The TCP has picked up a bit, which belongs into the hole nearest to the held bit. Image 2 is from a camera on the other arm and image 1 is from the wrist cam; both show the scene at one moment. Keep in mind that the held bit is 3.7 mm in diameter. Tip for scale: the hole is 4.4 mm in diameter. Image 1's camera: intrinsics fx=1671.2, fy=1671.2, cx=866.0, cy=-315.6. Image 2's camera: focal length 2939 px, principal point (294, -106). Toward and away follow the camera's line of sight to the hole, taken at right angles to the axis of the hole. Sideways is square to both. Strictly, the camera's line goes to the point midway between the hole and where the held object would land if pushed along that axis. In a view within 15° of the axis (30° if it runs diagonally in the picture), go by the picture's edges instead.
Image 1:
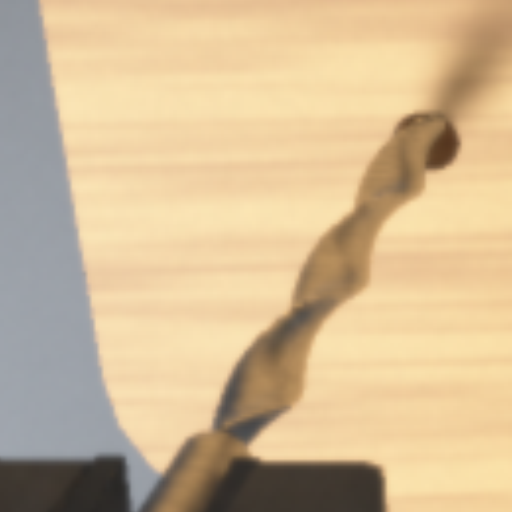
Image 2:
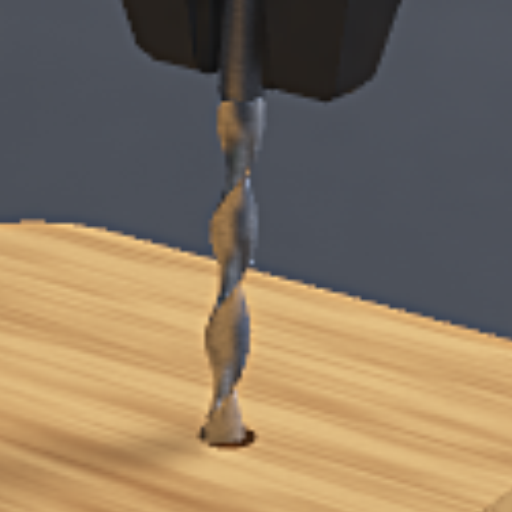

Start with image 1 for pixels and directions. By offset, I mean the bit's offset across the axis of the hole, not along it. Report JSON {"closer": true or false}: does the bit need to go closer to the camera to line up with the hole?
{"closer": false}

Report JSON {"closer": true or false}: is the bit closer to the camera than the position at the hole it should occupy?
{"closer": true}

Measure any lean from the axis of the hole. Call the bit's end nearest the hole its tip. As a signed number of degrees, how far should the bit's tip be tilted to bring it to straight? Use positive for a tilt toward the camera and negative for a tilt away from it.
-2.1°

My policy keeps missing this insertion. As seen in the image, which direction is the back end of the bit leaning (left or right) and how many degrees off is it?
Left, 4.0 degrees

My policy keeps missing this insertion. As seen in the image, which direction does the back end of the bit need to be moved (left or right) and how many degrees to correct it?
Right, 4.0 degrees
